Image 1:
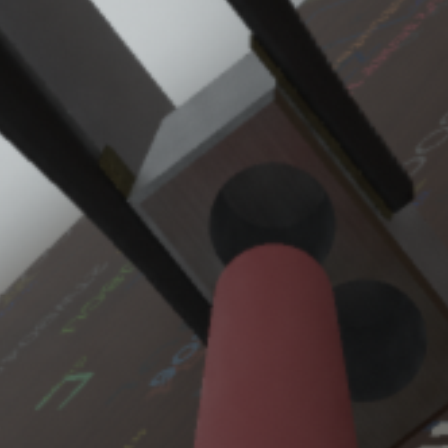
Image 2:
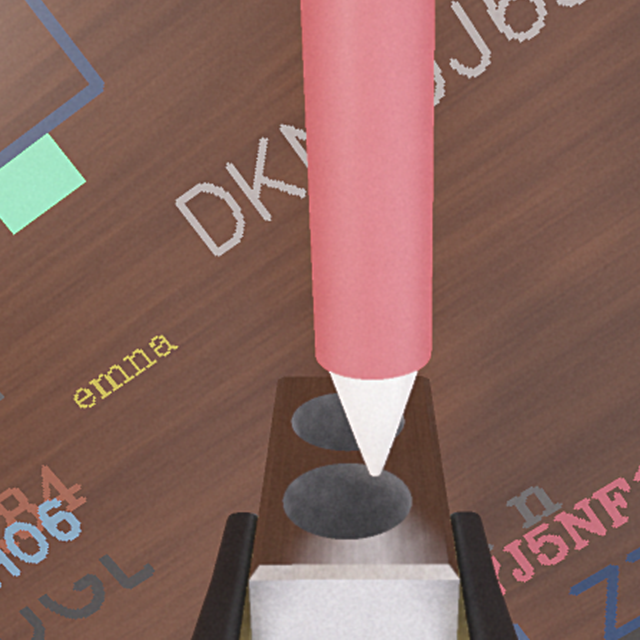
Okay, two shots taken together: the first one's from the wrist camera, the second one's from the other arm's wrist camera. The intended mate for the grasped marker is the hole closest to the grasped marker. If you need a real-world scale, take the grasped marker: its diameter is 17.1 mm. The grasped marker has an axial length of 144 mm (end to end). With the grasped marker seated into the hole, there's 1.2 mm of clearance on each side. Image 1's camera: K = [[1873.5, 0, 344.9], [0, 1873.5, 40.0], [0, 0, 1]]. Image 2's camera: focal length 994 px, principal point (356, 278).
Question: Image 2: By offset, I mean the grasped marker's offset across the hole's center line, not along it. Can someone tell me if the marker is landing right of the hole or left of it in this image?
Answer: It's landing right of it.

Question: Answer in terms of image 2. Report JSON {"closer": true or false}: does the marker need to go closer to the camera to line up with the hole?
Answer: {"closer": true}

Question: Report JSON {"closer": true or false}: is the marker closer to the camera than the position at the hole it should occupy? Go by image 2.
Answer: {"closer": false}
